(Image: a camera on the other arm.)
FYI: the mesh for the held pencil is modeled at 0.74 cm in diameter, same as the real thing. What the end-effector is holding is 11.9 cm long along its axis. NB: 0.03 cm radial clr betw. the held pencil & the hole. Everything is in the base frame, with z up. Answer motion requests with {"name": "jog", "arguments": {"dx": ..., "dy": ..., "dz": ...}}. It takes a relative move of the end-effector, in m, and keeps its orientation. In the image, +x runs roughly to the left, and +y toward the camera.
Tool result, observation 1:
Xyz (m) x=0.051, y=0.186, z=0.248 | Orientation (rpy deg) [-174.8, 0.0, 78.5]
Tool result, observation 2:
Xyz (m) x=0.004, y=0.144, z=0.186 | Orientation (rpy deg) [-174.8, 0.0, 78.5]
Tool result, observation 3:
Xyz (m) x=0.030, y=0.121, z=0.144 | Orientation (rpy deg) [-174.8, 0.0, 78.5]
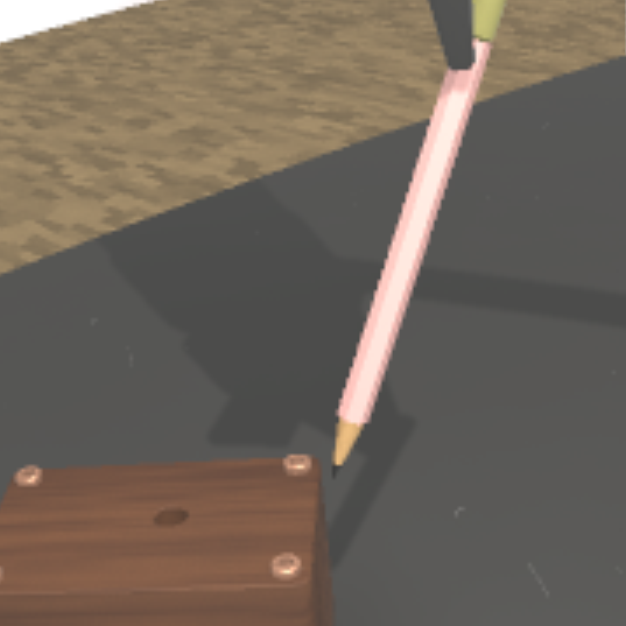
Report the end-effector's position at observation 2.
x=0.004, y=0.144, z=0.186

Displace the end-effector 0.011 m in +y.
{"name": "jog", "arguments": {"dx": 0.000, "dy": 0.011, "dz": 0.000}}

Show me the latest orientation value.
[-174.8, 0.0, 78.5]
